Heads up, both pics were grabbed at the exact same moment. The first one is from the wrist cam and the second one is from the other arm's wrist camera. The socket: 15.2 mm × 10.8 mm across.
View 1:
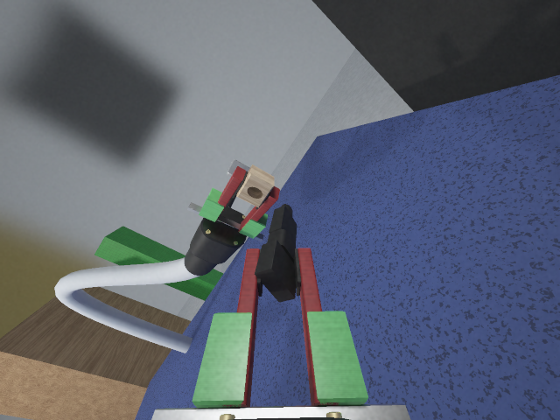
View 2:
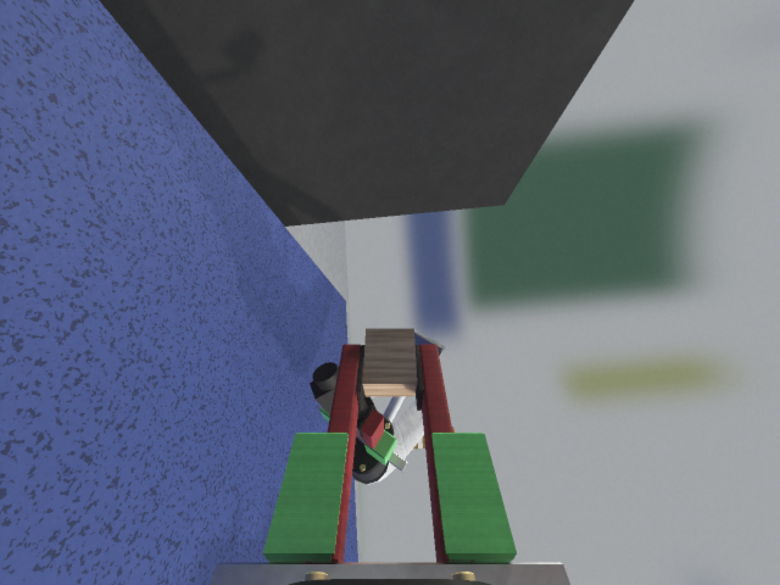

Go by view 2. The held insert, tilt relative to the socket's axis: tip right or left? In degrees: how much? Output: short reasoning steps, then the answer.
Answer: Tip at (324, 371)
50 mm back along its center line: (347, 402)
If it were straight, that would be at (338, 398)
The difference has a component of 7.9 px right
At about 1.53 px/mm, that's 7.9 / 1.53 = 5.2 mm
Its tail end leans asin(5.2 / 50) = 6° that way, so its tip points left
Answer: Left, 6°
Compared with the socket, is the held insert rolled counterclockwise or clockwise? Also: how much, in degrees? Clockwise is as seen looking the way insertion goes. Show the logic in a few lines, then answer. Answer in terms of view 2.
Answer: Across its tip, its midline runs from (312, 378) to (336, 365)
Matched to the socket, that would run from (312, 372) to (337, 371)
So it's rolled about 28° clockwise
Answer: Clockwise, 28°
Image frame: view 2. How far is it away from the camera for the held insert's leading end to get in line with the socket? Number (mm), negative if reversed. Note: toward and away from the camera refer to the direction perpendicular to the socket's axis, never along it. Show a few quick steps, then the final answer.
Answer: Tip at (324, 371), socket at (389, 371)
Gap along the axis ≈ 2.3 mm
Pushed straight in, it lands at (324, 370)
Its miss has a component of 20.6 px away from the camera
Scale that way ≈ 1.8 px/mm
Offset = 20.6 / 1.8 = 11.4 mm
Answer: -11.4
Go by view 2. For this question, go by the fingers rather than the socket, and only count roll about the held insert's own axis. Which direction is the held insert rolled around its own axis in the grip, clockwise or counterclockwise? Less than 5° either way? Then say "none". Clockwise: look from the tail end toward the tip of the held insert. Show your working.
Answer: Across its tip, its midline runs from (312, 378) to (336, 365)
Square in the fingers, that would run from (316, 382) to (333, 361)
So it's rolled about 29° counterclockwise
Answer: Counterclockwise
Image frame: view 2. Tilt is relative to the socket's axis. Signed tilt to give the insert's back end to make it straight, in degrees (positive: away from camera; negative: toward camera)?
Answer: +5°
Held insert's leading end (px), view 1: (287, 209)
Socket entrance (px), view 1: (254, 192)
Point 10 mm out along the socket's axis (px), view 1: (254, 198)
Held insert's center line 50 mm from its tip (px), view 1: (281, 246)
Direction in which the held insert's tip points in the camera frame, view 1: [0.11, -0.55, 0.83]
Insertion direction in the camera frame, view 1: [-0.02, -0.57, 0.82]
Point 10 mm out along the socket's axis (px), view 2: (389, 378)
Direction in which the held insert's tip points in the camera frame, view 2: [-0.13, -0.63, -0.76]
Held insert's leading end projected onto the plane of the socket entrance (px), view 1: (286, 208)
